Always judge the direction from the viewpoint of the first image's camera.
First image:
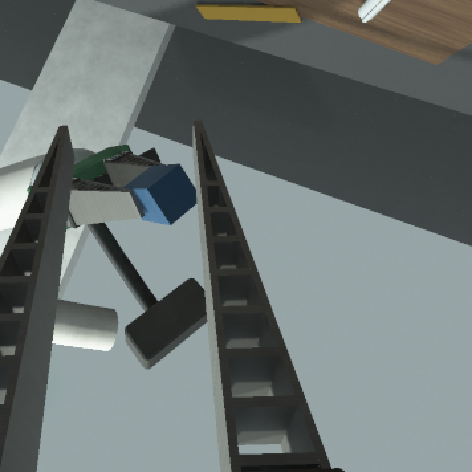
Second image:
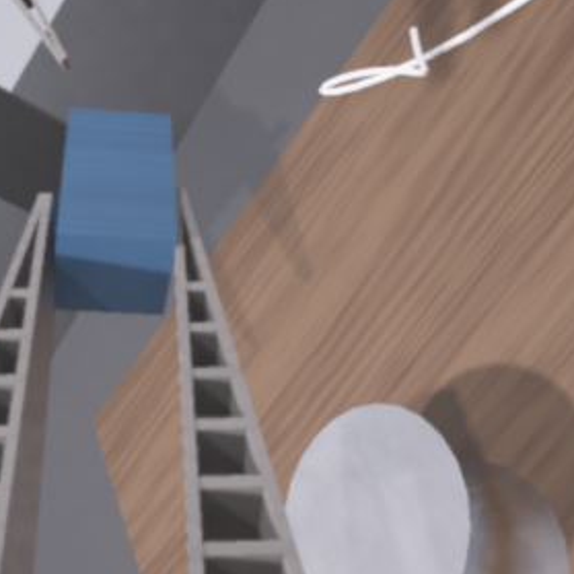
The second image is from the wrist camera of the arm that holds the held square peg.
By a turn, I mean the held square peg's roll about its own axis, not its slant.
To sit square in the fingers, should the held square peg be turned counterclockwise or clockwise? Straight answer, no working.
clockwise
